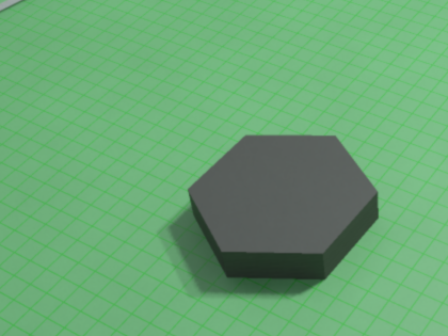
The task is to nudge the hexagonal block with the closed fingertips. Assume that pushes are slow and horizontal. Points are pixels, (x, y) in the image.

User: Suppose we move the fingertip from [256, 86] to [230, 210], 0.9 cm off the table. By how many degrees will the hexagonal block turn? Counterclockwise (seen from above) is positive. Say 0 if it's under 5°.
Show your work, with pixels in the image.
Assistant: In the image, it goes mostly down.
The center of mass is at [283, 203].
The push's line passes left of the center of mass.
Pushing down, left of the center of mass, turns it counterclockwise.
Answer: 40
